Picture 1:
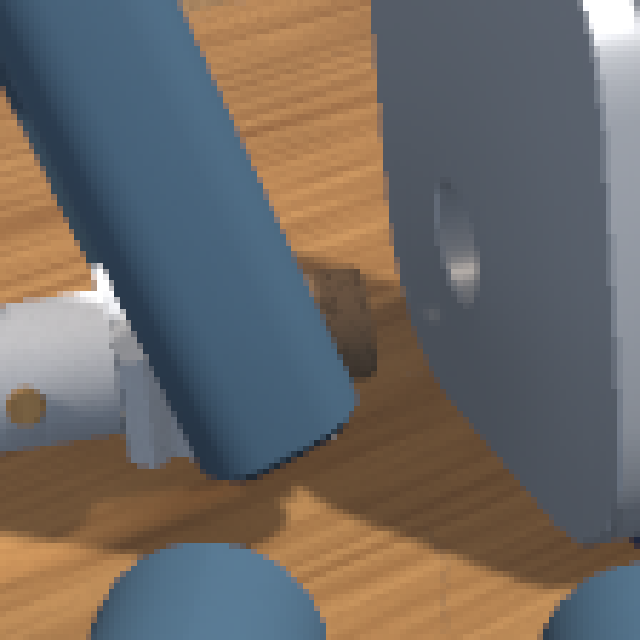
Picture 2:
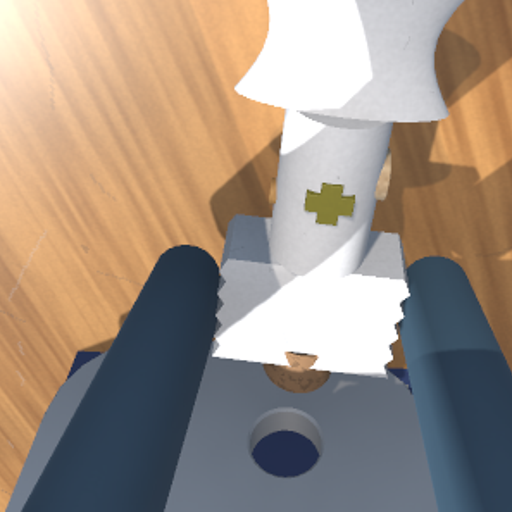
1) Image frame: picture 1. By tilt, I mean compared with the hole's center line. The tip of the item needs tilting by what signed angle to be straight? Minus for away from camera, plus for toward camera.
-5.5°

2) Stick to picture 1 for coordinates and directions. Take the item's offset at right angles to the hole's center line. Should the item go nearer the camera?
Yes

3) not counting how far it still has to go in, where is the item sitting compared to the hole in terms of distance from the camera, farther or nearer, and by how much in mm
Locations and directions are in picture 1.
farther, 4.4 mm

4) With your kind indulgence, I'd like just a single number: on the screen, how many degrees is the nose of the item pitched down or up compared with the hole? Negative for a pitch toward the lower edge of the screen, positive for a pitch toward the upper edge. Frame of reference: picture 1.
-1.9°

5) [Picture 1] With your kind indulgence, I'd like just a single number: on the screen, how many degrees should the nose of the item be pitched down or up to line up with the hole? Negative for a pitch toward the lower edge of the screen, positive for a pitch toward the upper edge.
+1.9°

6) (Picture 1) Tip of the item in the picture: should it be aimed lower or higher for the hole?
higher

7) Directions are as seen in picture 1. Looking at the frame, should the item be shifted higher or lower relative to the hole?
Higher

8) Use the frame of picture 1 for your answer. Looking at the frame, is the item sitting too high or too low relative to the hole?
Too low

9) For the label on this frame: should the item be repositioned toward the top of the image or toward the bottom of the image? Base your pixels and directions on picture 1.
Top
